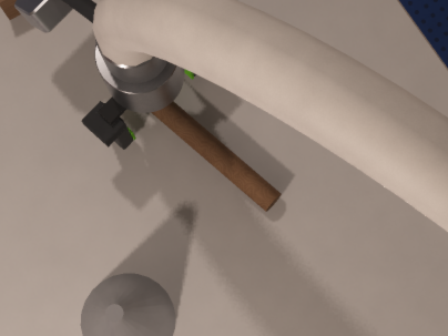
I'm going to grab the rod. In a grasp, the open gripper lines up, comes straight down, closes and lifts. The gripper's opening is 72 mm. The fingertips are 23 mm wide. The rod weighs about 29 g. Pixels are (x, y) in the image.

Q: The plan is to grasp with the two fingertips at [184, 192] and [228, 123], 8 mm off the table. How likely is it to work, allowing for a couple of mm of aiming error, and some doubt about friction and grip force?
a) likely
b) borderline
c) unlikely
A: a
